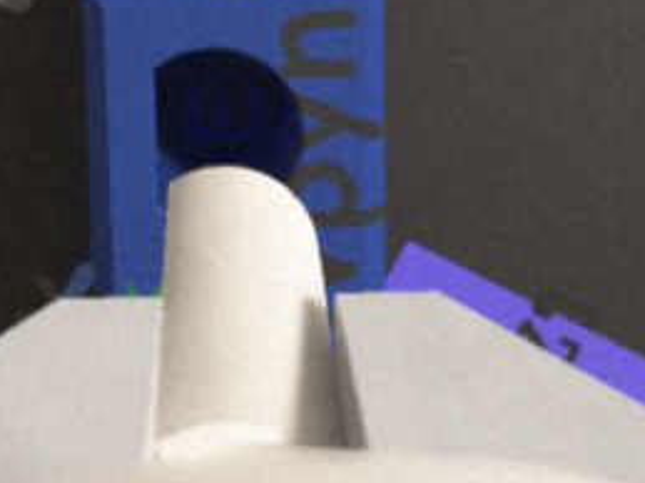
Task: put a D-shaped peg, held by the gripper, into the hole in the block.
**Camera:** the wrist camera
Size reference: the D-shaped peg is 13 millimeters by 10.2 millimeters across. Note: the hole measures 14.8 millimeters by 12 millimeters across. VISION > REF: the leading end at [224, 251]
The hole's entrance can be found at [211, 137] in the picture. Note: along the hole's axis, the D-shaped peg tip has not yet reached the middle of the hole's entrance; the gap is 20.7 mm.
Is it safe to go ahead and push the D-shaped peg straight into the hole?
No. Tilt the D-shaped peg's back end 2.4 deg to the right, pivoting on its leading end. Move the D-shaped peg 1.8 mm toward the viewer. Then slide it straight in.
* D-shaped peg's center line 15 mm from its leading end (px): [226, 351]
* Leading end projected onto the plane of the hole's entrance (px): [212, 157]
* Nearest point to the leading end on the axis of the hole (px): [222, 227]
